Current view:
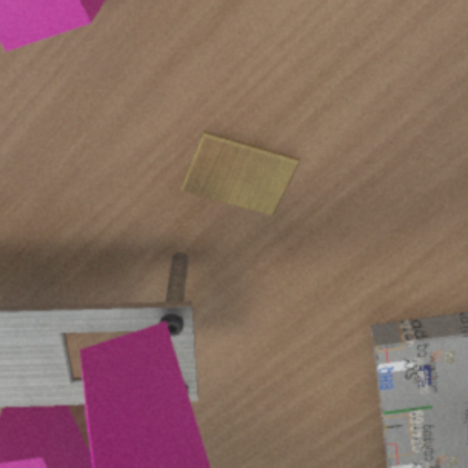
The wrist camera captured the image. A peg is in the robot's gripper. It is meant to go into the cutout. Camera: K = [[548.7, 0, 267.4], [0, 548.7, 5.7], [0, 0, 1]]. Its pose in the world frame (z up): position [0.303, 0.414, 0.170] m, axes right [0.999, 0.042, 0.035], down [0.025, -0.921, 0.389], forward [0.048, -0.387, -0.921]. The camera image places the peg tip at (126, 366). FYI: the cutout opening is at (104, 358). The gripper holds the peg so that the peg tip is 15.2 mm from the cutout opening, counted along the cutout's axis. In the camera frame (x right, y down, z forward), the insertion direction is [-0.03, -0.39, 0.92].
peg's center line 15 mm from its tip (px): (139, 428)
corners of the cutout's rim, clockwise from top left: (62, 334), (138, 332), (144, 381), (72, 383)
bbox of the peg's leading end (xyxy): [79, 321, 167, 412]
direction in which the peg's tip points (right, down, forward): [-0.40, -0.30, 0.86]
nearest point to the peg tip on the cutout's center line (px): (89, 419)
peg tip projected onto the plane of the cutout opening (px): (138, 307)
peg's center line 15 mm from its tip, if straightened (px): (111, 438)
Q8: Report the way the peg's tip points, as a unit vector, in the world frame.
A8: [-0.37, -0.08, -0.93]
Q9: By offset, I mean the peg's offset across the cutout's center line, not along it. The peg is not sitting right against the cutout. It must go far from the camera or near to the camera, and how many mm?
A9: Far from the camera, by 20.9 mm.
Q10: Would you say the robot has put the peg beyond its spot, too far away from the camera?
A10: No
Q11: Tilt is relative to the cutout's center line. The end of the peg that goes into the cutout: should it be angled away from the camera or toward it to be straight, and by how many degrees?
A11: Toward the camera, 9°
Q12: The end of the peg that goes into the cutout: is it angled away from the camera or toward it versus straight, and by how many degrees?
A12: Away from the camera, 9°
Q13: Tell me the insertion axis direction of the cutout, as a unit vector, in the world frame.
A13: [0.00, 0.00, -1.00]
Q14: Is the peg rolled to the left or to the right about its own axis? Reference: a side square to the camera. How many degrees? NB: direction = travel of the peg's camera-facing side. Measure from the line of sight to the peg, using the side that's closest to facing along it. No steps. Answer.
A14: right, 6°
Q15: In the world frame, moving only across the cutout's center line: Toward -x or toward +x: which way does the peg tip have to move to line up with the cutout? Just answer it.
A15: -x
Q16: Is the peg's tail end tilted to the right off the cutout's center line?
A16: yes
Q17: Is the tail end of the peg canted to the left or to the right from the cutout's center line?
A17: right
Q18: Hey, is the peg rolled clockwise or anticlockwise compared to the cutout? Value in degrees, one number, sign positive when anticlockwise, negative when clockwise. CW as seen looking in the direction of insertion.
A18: -2
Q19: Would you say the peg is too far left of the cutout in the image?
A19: No
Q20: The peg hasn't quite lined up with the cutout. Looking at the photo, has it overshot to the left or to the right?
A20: It has overshot to the right.
